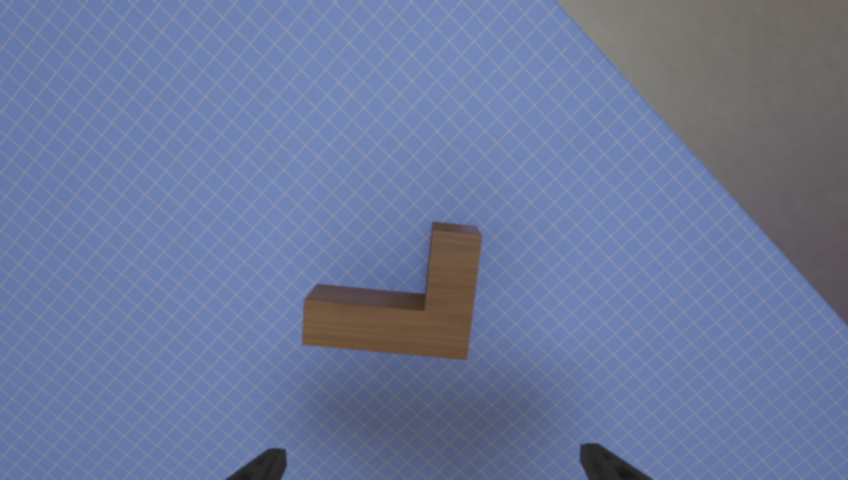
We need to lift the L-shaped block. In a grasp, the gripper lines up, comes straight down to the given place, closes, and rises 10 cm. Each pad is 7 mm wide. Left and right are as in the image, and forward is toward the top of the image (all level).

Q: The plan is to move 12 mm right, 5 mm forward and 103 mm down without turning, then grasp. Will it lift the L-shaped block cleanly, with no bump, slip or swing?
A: No
